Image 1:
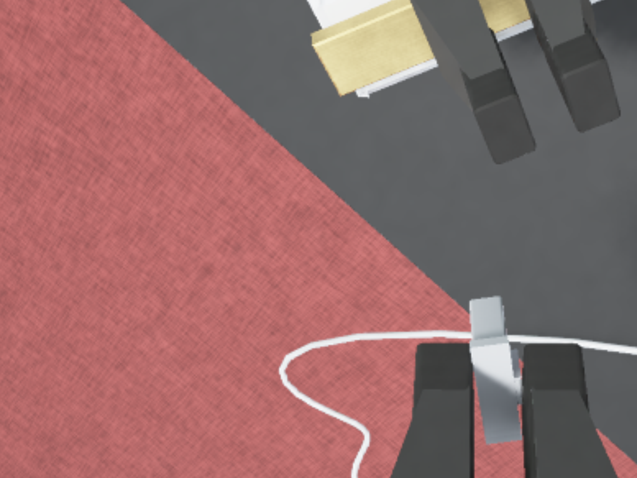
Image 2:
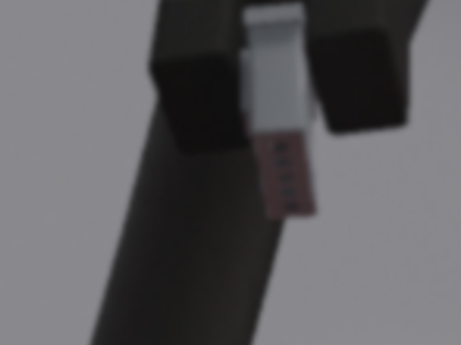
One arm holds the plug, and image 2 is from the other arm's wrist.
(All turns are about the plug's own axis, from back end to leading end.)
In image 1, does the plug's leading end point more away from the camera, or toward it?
away

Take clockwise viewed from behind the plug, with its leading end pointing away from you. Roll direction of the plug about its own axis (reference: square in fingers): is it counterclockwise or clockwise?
counterclockwise

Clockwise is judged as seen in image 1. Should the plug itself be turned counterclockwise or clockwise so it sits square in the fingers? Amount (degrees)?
8° clockwise
